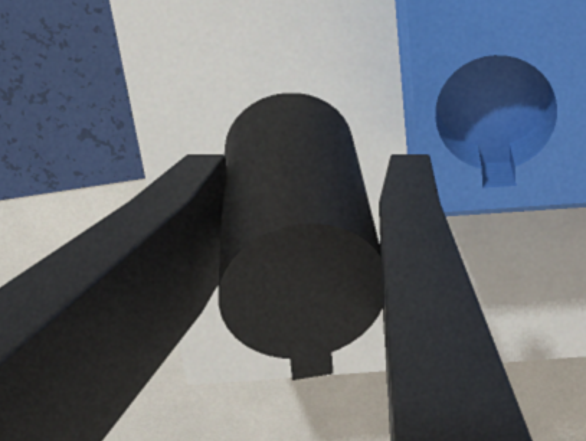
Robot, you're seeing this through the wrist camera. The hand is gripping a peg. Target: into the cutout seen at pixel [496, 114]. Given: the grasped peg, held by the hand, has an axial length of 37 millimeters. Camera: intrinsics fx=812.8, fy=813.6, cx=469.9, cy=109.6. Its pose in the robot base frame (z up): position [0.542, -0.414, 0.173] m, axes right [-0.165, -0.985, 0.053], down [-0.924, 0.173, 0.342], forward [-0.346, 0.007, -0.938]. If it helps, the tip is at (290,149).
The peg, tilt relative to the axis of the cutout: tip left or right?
Left
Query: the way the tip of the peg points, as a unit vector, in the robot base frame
[0.14, 0.17, -0.98]
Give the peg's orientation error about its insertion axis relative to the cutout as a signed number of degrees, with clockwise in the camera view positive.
2.7°
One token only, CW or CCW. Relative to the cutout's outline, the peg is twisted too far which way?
CW
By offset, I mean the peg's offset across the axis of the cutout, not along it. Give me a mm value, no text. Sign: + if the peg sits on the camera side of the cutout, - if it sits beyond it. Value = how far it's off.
-6.5
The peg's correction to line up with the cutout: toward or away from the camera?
Toward
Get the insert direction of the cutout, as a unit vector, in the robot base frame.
[0.00, 0.00, -1.00]
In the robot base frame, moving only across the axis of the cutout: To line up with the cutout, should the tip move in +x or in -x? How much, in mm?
2.9 mm -x
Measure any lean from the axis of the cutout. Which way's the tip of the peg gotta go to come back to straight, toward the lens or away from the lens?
Away
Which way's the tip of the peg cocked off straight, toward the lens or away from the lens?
Toward
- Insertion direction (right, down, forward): [-0.05, -0.34, 0.94]
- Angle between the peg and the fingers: 16.2°
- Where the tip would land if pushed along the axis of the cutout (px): (297,132)
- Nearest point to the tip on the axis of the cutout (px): (500,130)
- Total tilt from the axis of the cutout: 12.7°
